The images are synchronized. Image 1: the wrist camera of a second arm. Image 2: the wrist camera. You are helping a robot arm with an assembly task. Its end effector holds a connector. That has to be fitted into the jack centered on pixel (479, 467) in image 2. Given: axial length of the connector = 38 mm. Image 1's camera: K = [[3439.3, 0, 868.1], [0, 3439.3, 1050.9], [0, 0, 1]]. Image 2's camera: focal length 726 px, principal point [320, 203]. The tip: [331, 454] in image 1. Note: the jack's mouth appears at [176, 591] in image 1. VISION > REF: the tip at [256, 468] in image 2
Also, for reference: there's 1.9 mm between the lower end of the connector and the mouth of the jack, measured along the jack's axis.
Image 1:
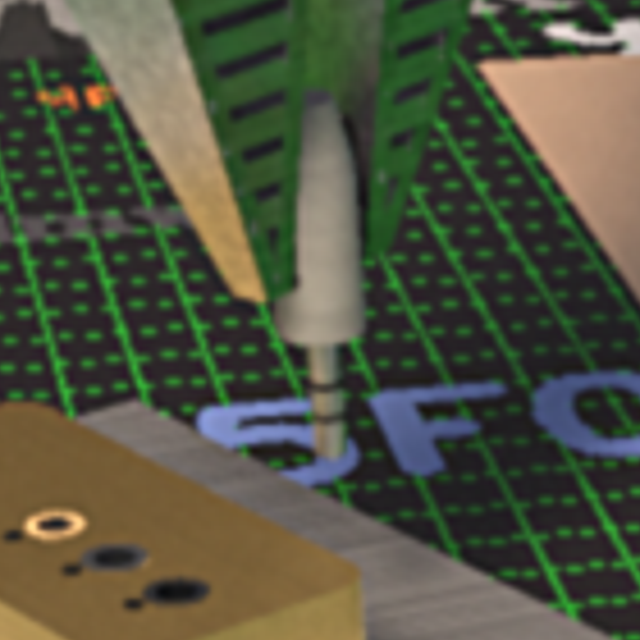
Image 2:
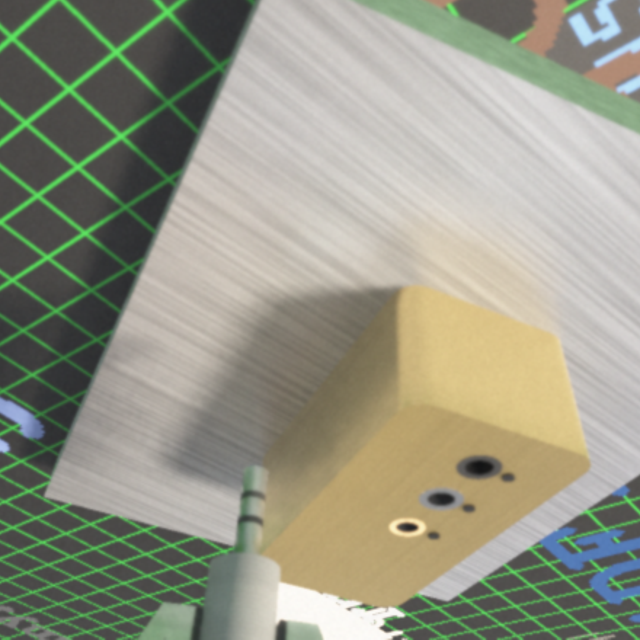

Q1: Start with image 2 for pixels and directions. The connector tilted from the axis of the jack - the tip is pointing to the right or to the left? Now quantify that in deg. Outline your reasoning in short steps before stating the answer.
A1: Tip at [256, 468]
20 mm back along its center line: [239, 618]
If it were straight, that would be at [237, 617]
The difference has a component of 2.1 px to the right
At about 7.99 px/mm, that's 2.1 / 7.99 = 0.3 mm
Its rear end leans asin(0.3 / 20) = 1° that way, so its tip points to the left
So: left, 1 deg
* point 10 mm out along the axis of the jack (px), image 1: [167, 497]
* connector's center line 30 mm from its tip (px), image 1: [309, 176]
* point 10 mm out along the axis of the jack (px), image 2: [487, 535]
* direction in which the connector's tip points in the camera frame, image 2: [0.04, -0.65, 0.76]
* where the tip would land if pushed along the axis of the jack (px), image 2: [257, 456]
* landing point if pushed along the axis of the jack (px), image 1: [332, 471]
